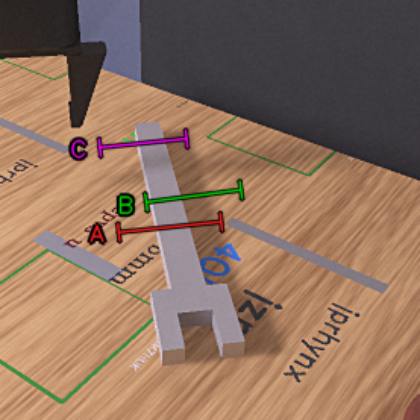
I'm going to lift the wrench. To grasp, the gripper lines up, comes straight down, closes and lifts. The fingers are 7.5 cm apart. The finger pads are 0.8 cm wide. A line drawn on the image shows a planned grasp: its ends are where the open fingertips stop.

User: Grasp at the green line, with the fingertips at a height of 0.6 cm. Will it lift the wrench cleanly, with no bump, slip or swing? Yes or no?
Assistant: No
